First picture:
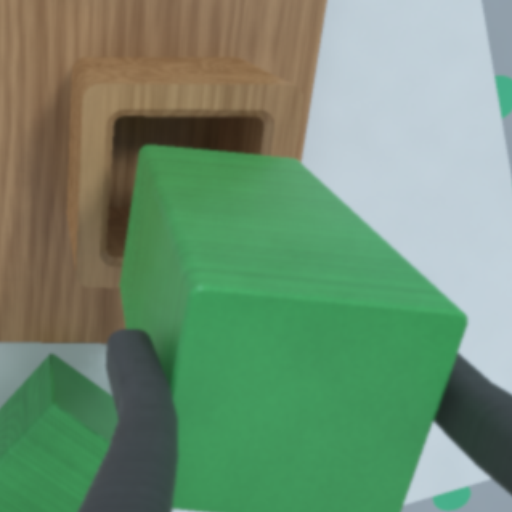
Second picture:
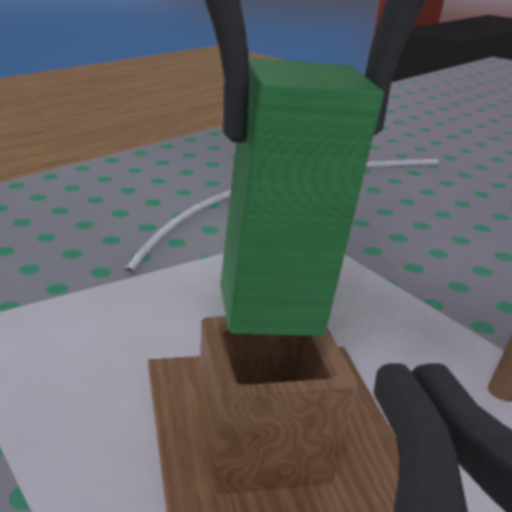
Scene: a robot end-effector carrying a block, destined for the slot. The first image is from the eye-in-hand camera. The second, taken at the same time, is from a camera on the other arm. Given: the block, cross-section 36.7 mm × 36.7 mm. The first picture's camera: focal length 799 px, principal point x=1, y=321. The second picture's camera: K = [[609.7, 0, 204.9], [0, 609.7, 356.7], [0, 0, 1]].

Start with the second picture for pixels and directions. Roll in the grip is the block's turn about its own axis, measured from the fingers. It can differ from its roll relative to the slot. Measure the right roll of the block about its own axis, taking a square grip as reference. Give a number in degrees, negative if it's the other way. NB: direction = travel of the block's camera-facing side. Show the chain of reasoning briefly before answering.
Across its tip, its midline runs from x=225, y=307 to x=314, y=310
Square in the fingers, that would run from x=225, y=309 to x=313, y=308
So it's rolled about 4° left
So: -4
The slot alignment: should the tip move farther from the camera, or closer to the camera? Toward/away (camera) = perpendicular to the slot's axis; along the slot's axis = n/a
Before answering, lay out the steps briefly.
The second picture: tip at x=270, y=308, slot at x=274, y=349
The first picture: tip at x=206, y=227, slot at x=183, y=191
Let g be the gap along the axis, d the offset away from the second picture's camera, and s the offset to the right in the second picture
s ≈ -3.6 mm
In the second picture it looks 15.7 mm out along the axis: 0.81 g + 0.58 d + 0.01 s = 15.7
In the first picture it looks -0.1 mm across the axis (right is positive): -0.8 d - 0.6 s = -0.1
Solving: g = 17.4 mm, d = 2.8 mm
So: Closer
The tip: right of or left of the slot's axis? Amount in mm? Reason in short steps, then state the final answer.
Tip at x=270, y=308, slot at x=274, y=349
Gap along the axis ≈ 17.3 mm
Pushed straight in, it lands at x=266, y=344
Its miss has a component of 8.9 px left
Scale that way ≈ 2.47 px/mm
Offset = 8.9 / 2.47 = 3.6 mm
So: 3.6 mm left
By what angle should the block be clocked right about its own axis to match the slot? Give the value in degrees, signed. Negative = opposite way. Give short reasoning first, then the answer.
Across its tip, its midline runs from x=225, y=307 to x=314, y=310
Matched to the slot, that would run from x=225, y=309 to x=313, y=308
So it's rolled about 4° left
So: 4
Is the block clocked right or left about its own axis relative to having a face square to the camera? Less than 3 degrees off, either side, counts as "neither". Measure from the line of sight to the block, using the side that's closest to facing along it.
Right
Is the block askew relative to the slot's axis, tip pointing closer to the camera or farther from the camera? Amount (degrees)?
1 degree closer
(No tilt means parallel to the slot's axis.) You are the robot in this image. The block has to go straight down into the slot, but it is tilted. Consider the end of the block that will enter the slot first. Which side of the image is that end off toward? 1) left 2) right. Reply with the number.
1
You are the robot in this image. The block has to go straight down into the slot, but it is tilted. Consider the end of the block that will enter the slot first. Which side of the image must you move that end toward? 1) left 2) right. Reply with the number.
2
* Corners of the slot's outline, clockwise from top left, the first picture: x=114, y=117, x=267, y=118, x=248, y=261, x=106, y=259
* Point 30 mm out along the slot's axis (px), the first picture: x=207, y=229
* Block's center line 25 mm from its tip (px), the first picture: x=224, y=264
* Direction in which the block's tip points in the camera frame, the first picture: [0.08, -0.42, 0.91]
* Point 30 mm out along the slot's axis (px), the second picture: x=282, y=285
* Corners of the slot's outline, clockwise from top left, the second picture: x=221, y=326, x=306, y=321, x=333, y=375, x=238, y=382
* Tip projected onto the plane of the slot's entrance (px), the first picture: x=192, y=206
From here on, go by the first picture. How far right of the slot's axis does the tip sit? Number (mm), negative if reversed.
2.6
